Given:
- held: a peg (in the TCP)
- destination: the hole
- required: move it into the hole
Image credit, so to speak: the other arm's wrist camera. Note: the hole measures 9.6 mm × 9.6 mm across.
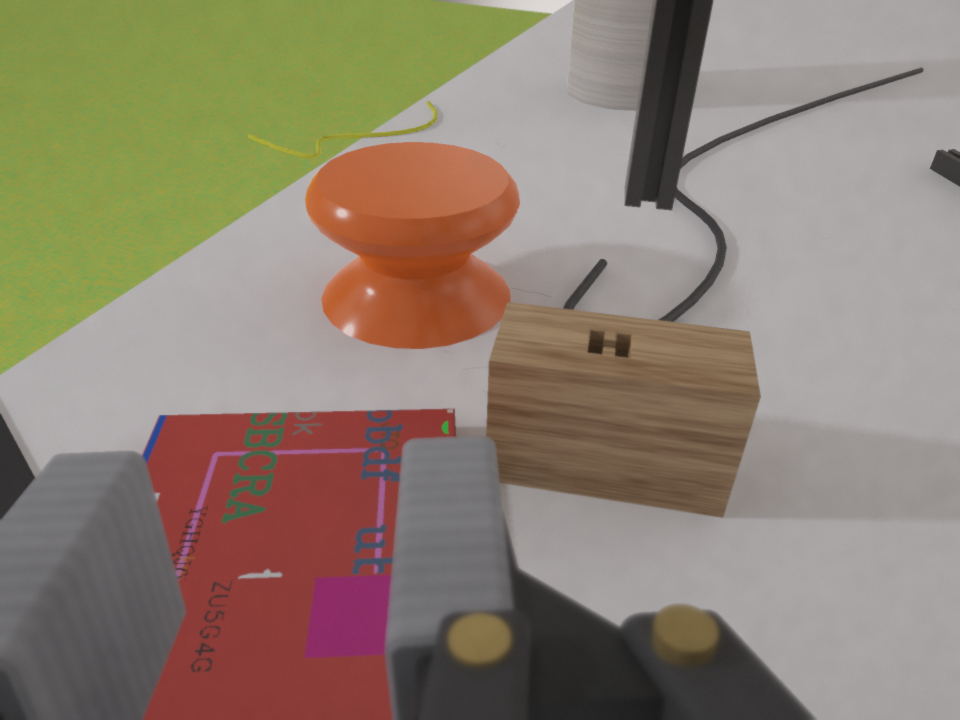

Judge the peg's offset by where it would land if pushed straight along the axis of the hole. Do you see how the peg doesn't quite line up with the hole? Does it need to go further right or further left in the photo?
It needs to go further left.
